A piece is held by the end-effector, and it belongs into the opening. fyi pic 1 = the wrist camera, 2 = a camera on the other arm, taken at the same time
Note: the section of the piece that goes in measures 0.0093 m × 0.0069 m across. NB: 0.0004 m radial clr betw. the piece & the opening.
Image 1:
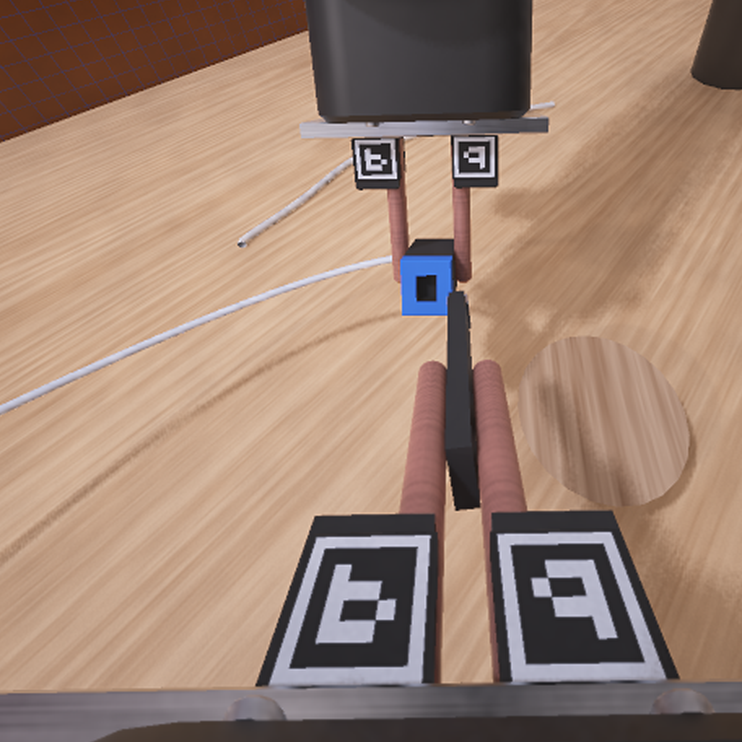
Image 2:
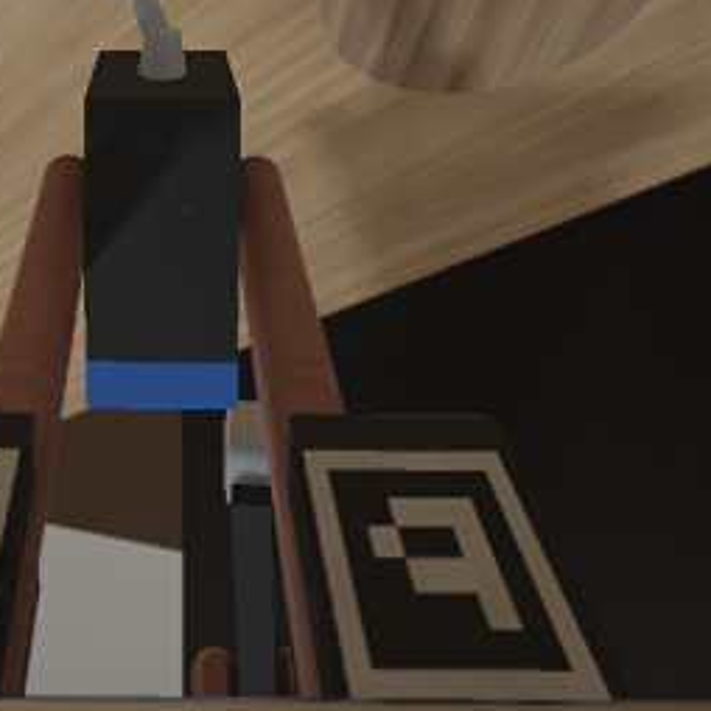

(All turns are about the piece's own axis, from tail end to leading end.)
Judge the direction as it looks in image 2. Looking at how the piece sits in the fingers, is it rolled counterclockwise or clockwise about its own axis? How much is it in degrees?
6° clockwise
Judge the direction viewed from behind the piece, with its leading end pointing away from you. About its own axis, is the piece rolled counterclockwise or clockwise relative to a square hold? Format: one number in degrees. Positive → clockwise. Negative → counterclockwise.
-6
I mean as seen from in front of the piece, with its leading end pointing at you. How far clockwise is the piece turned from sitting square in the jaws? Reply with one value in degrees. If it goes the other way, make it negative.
6
